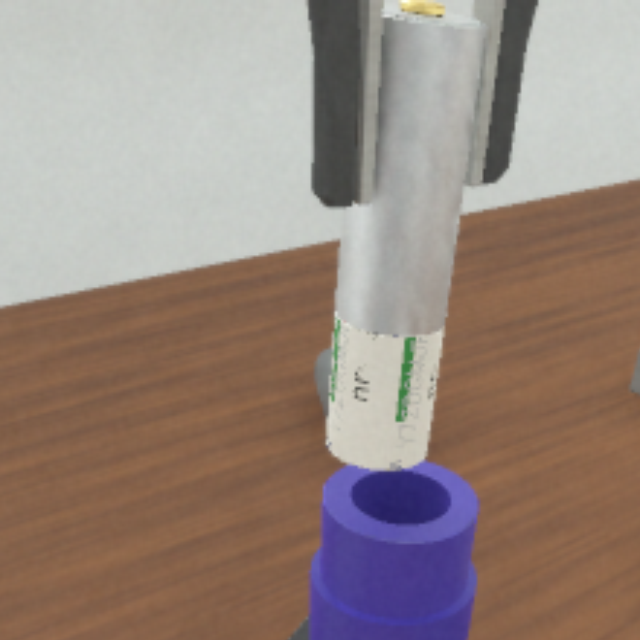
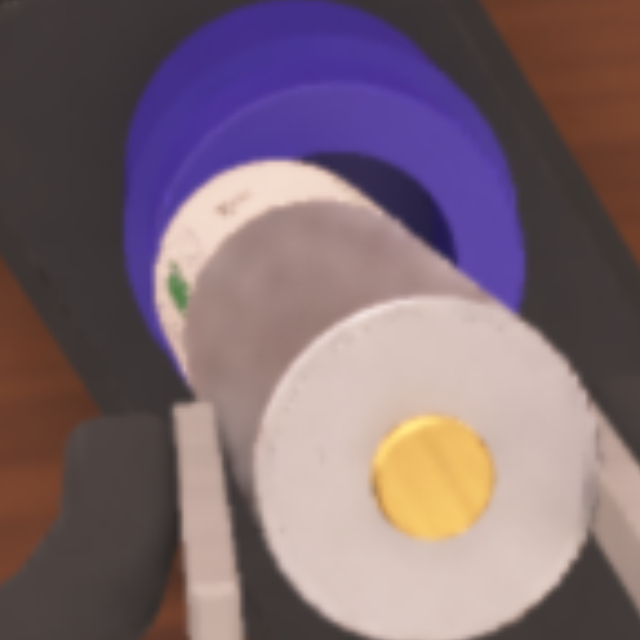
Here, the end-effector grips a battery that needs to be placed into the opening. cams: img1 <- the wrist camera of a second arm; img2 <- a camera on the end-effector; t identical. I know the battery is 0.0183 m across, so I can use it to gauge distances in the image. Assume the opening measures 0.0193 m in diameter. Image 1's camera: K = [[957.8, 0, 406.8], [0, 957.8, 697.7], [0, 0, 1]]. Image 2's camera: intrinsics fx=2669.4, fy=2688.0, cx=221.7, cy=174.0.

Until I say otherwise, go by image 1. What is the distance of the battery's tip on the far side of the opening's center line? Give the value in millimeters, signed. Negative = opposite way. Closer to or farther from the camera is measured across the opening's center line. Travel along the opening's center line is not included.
-2

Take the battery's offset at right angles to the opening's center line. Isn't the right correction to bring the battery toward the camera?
No

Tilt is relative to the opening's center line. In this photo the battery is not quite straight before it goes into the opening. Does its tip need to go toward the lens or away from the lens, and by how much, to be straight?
Away from the lens, 4.2°

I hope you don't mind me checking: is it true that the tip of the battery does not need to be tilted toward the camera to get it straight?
Yes
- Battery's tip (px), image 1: x=376, y=448
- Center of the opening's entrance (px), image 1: x=401, y=496
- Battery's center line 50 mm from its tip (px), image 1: x=409, y=136
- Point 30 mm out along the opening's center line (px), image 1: x=415, y=344
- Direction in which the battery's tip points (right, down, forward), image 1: [-0.12, 0.76, 0.63]
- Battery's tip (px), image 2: x=275, y=281
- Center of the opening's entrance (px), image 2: x=337, y=271
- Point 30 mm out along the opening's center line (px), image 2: x=371, y=354
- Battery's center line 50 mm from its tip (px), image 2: x=382, y=415
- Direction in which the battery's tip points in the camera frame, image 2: [-0.10, -0.11, 0.99]
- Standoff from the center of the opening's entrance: 11 mm
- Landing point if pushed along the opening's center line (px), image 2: x=267, y=255
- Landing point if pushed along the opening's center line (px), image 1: x=372, y=500

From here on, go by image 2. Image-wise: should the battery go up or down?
Down

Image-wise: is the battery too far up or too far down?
Too far up

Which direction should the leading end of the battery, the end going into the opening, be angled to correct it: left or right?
right

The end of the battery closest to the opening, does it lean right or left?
It leans left.
